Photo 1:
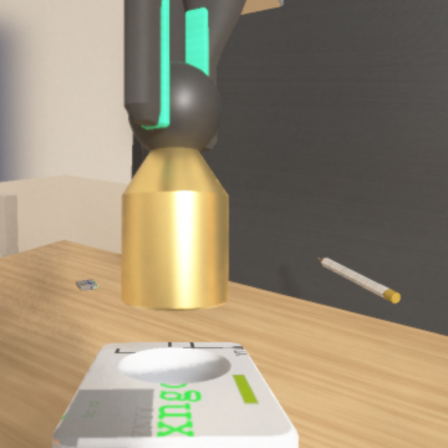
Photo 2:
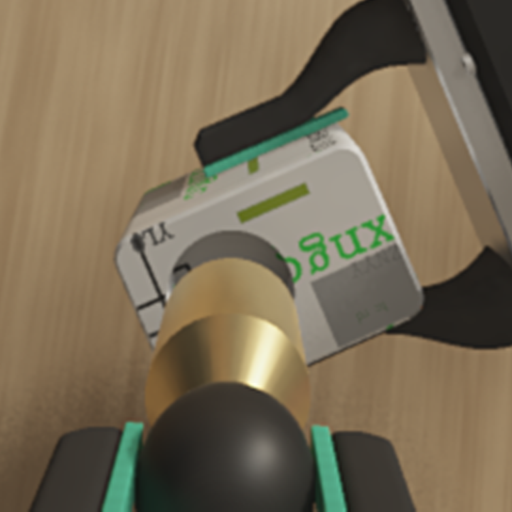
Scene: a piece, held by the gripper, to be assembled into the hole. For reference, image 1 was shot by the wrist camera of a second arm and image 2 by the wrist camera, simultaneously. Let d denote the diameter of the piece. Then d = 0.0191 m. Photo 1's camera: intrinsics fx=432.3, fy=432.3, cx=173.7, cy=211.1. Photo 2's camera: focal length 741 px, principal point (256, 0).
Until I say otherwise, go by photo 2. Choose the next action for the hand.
It's lined up and straight, so guide it straight in.
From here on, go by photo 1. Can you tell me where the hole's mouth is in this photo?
(174, 363)
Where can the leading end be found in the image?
(174, 301)
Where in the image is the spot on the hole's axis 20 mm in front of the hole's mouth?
(174, 250)
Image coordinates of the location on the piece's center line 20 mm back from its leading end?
(174, 189)
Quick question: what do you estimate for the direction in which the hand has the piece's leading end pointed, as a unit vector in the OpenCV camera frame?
[0.00, 1.00, -0.03]
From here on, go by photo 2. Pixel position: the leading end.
(230, 325)
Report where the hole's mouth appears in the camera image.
(231, 294)
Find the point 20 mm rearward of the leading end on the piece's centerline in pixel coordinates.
(227, 401)
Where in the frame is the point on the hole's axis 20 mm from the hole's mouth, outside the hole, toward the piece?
(229, 355)
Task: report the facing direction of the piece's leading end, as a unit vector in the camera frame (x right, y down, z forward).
[-0.02, 0.00, 1.00]
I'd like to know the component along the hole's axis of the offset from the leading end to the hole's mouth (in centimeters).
1.1
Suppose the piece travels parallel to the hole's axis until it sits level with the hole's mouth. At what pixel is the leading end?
(231, 294)
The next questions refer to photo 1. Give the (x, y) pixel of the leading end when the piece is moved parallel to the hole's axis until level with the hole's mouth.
(174, 363)
